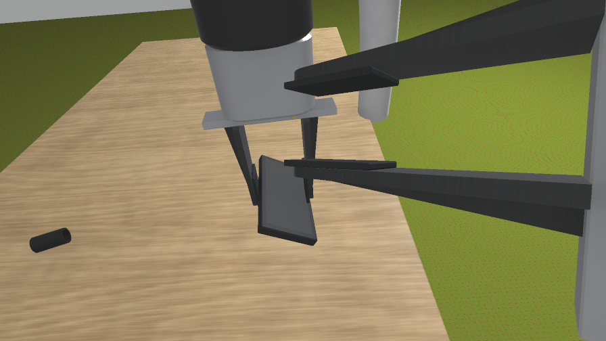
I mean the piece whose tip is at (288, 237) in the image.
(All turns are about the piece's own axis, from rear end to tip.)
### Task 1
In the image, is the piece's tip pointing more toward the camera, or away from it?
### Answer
Toward
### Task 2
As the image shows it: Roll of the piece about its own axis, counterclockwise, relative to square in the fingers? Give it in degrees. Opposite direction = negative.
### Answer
-31
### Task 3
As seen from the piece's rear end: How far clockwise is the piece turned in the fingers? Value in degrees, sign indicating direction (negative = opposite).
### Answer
-31
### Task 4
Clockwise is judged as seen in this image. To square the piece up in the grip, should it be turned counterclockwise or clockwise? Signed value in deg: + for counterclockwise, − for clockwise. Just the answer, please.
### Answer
31
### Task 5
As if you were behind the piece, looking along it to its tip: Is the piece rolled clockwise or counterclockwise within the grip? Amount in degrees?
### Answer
31° counterclockwise
